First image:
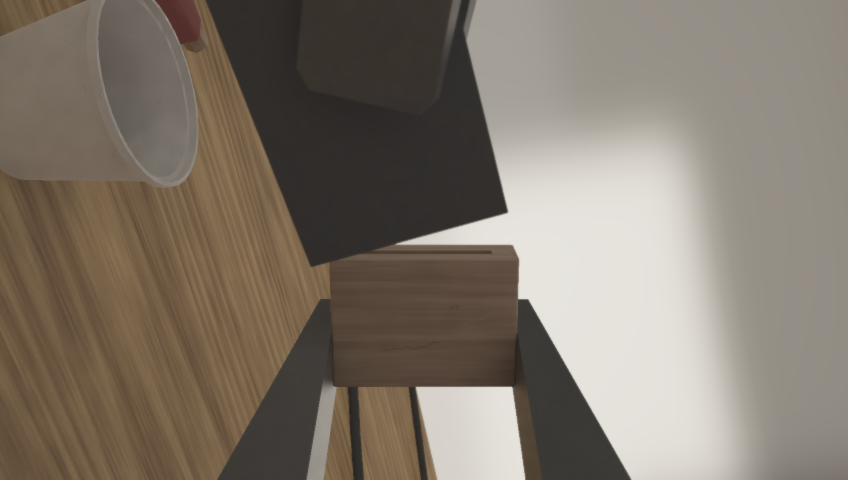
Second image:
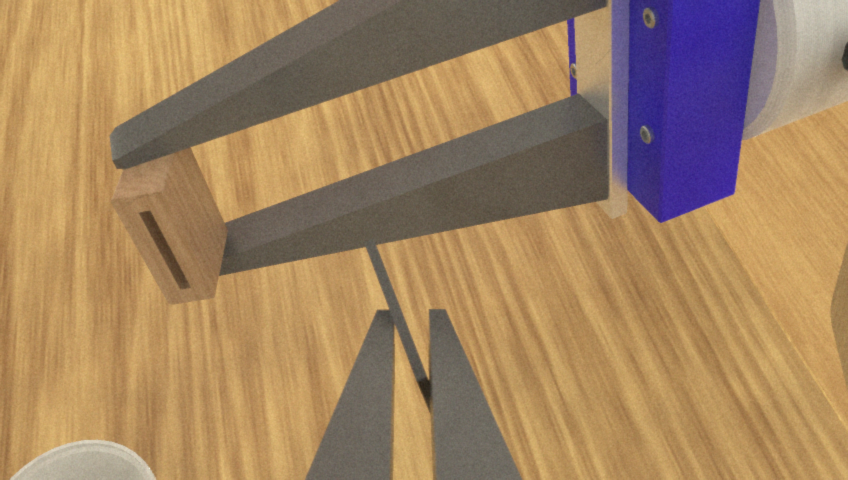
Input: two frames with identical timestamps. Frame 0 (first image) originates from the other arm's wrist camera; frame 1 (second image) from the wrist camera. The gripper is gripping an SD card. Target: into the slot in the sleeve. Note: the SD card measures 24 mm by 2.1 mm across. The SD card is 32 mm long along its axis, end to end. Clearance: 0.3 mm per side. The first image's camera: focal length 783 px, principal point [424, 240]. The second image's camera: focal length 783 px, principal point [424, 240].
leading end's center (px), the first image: [408, 237]
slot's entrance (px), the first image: [424, 252]
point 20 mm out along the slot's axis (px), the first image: [424, 142]
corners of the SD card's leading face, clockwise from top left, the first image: [312, 259], [506, 206], [509, 213], [310, 268]
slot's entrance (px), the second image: [165, 251]
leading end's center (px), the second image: [379, 268]
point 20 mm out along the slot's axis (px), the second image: [148, 316]
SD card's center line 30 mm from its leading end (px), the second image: [427, 393]
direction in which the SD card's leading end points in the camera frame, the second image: [-0.34, -0.78, 0.53]
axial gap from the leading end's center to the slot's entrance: 14.7 mm
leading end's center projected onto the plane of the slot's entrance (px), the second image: [379, 223]
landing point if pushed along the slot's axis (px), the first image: [409, 353]

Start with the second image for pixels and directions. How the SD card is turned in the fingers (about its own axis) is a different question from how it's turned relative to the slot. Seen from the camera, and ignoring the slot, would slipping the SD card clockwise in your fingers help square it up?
Yes

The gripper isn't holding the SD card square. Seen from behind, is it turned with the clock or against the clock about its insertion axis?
It's turned against the clock.

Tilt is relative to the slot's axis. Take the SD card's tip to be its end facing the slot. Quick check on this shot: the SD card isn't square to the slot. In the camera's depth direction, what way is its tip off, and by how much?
Toward the camera, 9°

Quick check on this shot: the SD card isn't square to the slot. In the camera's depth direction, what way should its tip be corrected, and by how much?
Away from the camera, 9°

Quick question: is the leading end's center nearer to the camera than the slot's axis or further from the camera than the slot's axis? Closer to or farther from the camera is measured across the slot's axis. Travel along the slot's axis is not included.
nearer

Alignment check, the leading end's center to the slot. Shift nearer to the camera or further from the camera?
further

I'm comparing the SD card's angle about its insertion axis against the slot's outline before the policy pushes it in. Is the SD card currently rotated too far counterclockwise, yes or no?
Yes.

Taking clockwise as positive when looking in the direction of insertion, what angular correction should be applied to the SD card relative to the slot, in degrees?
2°

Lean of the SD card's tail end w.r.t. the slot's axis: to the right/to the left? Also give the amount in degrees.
right, 19°

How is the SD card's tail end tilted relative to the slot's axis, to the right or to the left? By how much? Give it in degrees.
right, 19°

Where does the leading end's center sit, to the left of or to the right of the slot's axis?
right

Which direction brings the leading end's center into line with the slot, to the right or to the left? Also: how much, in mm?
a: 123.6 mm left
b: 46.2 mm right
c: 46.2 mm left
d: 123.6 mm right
c

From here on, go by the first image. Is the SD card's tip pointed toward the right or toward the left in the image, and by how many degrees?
Toward the right, 15°
